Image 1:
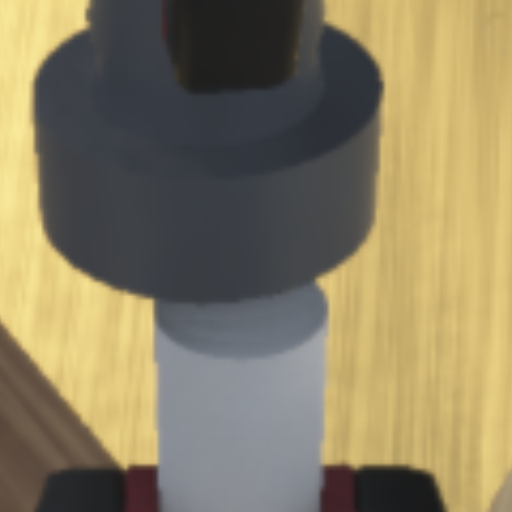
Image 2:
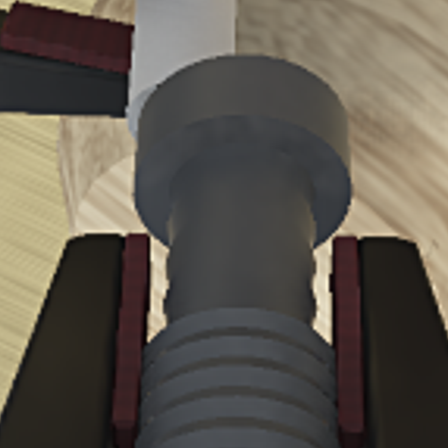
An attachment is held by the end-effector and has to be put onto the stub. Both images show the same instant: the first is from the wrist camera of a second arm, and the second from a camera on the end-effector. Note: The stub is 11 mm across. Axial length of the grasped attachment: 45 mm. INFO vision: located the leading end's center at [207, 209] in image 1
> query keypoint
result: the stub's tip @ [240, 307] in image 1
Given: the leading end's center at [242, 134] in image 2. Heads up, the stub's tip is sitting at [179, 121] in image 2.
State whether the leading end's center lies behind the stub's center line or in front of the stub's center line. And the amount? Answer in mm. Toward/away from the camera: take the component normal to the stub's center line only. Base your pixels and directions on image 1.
behind, 6.3 mm
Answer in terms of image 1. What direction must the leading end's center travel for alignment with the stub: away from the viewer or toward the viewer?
toward
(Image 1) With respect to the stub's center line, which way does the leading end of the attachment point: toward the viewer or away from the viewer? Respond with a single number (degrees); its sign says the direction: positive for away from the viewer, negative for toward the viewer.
0
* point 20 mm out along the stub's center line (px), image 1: [241, 9]
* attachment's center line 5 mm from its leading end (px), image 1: [207, 139]
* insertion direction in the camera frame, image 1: [0.04, 0.70, 0.71]
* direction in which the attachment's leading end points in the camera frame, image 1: [0.04, 0.70, 0.71]
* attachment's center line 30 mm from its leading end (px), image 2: [238, 366]
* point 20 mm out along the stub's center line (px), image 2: [172, 265]
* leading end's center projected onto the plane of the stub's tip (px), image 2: [243, 112]
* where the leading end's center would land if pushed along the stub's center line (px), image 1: [208, 250]
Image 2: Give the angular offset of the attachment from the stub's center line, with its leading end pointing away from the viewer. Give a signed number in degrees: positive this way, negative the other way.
0
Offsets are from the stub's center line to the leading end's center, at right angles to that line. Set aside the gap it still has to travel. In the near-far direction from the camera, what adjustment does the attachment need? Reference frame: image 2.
Move it farther from the camera.
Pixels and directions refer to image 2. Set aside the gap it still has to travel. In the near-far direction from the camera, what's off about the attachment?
It's too near the camera.
